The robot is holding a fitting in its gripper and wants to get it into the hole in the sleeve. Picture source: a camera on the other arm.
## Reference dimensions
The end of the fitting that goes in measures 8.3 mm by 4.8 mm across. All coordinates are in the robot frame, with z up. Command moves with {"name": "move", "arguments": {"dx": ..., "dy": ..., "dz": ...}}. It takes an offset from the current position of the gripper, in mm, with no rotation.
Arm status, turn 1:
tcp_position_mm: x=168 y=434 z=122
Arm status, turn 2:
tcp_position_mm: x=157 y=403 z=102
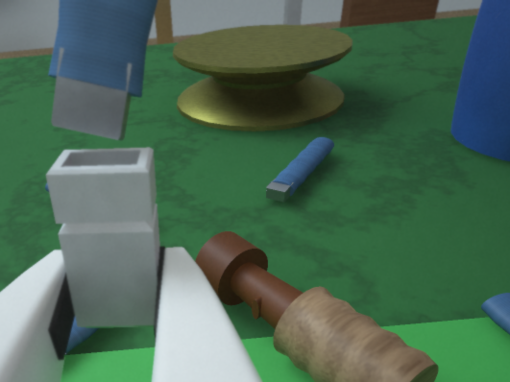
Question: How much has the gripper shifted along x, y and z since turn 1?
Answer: x=-11 y=-31 z=-20
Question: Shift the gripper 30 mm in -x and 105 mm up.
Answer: {"name": "move", "arguments": {"dx": -30, "dy": 0, "dz": 105}}
